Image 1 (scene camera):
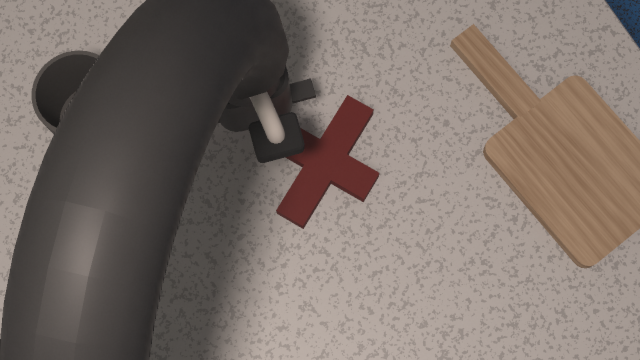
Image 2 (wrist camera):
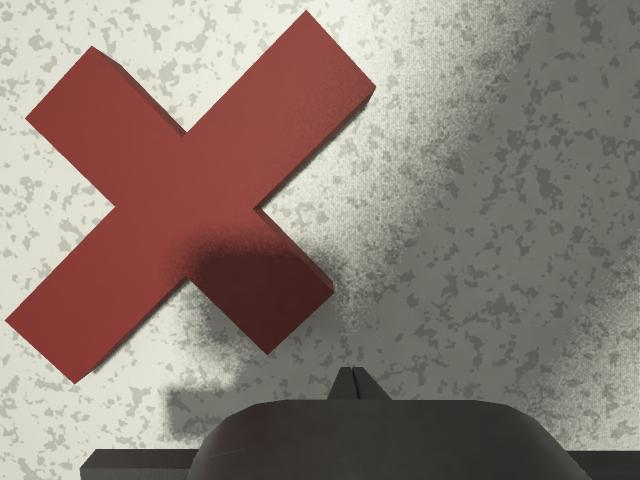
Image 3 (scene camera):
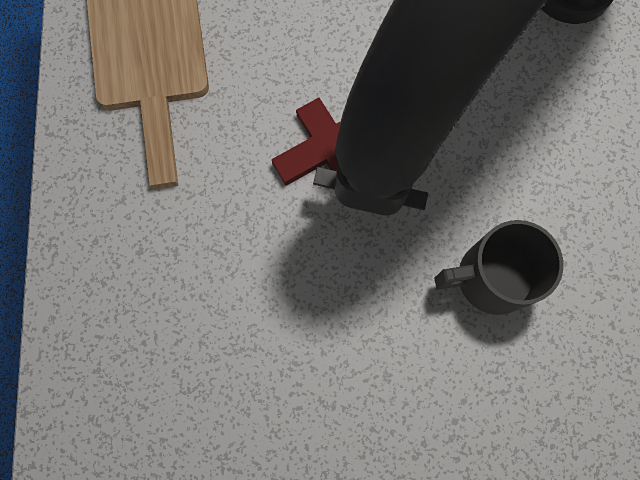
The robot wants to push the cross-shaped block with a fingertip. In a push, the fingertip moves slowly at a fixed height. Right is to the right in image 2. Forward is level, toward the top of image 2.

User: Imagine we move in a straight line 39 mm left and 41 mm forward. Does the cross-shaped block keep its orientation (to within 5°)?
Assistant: Yes

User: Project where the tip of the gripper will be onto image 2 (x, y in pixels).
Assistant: (223, 243)

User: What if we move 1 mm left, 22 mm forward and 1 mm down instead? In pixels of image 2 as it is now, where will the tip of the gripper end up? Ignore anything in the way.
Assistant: (349, 303)

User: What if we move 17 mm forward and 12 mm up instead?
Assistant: (355, 334)
